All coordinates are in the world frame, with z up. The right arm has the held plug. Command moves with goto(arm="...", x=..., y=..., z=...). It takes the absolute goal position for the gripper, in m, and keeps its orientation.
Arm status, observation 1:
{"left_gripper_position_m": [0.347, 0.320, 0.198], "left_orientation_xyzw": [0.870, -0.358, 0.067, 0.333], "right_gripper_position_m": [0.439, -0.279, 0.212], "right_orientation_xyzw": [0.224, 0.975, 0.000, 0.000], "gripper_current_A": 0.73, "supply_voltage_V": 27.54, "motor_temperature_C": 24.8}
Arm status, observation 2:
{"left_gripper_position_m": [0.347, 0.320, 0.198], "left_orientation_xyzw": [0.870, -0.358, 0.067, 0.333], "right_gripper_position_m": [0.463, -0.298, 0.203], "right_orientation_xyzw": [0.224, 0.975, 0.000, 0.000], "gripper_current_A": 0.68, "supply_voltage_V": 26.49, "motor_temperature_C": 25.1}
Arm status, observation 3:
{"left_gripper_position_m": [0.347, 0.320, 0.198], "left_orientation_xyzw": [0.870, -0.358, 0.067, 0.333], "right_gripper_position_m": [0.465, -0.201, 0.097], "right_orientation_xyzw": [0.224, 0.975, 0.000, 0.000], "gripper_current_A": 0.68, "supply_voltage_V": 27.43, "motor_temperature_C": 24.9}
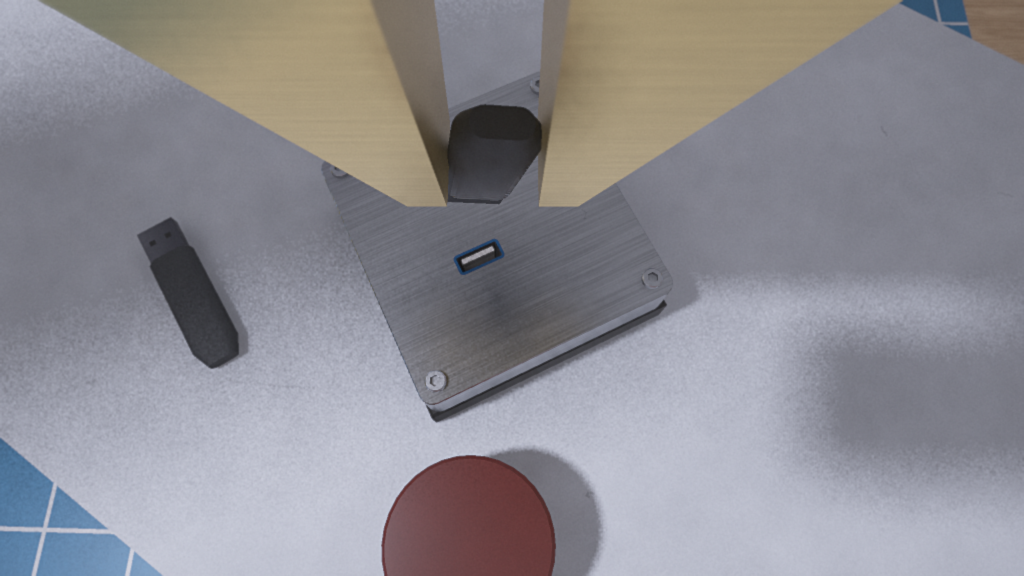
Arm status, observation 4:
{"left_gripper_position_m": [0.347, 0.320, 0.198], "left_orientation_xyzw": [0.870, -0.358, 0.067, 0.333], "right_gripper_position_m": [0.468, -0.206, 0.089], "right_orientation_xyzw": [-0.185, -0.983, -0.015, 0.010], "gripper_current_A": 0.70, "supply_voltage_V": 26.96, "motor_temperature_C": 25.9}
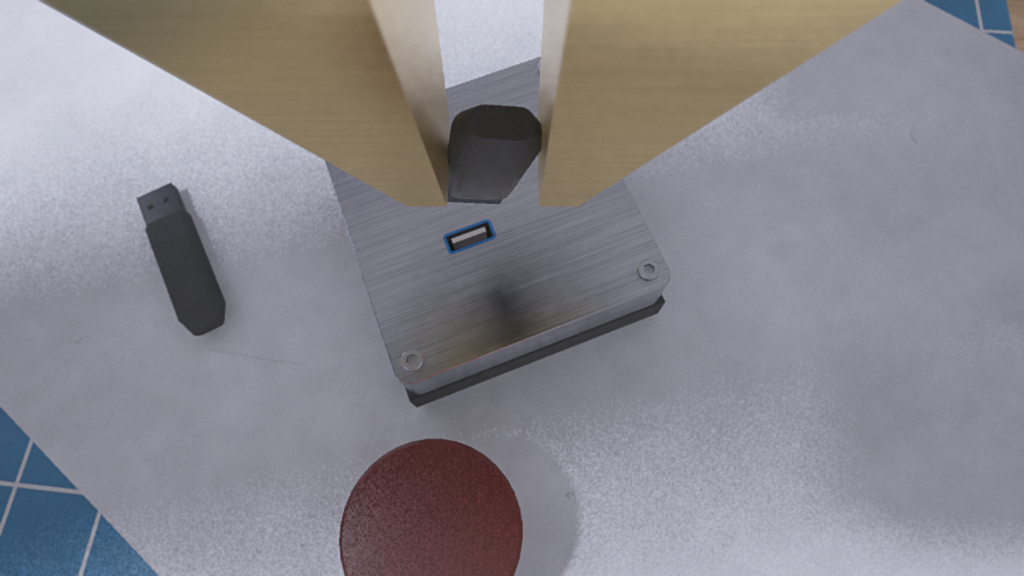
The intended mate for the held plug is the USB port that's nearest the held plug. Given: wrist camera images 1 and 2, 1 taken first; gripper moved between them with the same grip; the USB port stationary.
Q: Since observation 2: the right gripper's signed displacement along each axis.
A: [0.005, 0.092, -0.114]
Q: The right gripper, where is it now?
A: [0.468, -0.206, 0.089]
